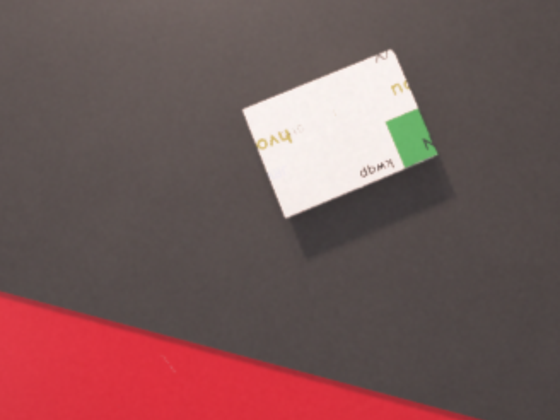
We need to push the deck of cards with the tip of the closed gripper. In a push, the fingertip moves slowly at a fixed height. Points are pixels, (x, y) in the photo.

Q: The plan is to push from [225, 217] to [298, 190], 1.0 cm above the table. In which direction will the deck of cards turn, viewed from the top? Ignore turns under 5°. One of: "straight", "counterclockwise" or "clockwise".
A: counterclockwise
